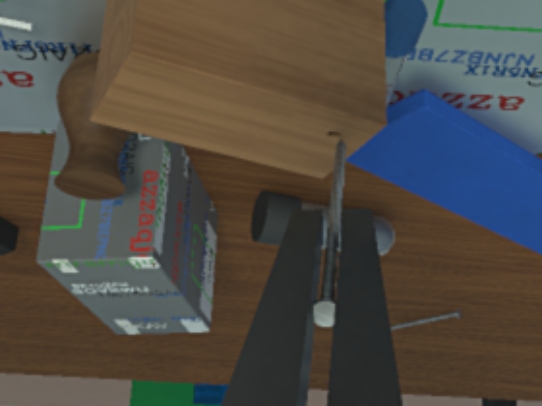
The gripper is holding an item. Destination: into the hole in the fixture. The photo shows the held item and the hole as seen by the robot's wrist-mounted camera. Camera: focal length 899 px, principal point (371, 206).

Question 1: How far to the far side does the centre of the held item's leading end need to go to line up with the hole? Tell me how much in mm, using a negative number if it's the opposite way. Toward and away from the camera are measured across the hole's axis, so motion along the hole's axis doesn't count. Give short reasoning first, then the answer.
Leading end at (341, 139), hole at (333, 135)
Gap along the axis ≈ 0.3 mm
Pushed straight in, it lands at (341, 139)
Its miss has a component of 3.5 px to the far side
Scale that way ≈ 2.02 px/mm
Offset = 3.5 / 2.02 = 1.7 mm
Final answer: -1.7

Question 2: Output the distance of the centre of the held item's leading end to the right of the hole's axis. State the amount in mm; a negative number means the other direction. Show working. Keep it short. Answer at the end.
Leading end at (341, 139), hole at (333, 135)
Gap along the axis ≈ 0.3 mm
Pushed straight in, it lands at (341, 139)
Its miss has a component of 8.3 px right
Scale that way ≈ 4.12 px/mm
Offset = 8.3 / 4.12 = 2.0 mm
Final answer: 2.0

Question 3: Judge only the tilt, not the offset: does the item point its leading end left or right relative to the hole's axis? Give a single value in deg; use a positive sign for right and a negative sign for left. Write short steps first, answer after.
Leading end at (341, 139)
50 mm back along its center line: (332, 246)
If it were straight, that would be at (340, 338)
The difference has a component of 9.3 px left
At about 4.81 px/mm, that's 9.3 / 4.81 = 1.9 mm
Its back end leans asin(1.9 / 50) = 2° that way, so its leading end points right
Final answer: 2

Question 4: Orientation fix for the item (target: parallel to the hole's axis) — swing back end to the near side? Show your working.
If it were straight, the item would be seen about 61° from end-on
It's seen about 25° from end-on
Its back end leans 61 - 25 = 36° to the near side, so its leading end points to the far side
Final answer: No
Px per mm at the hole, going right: 4.1
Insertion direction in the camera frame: [-0.01, -0.91, 0.42]
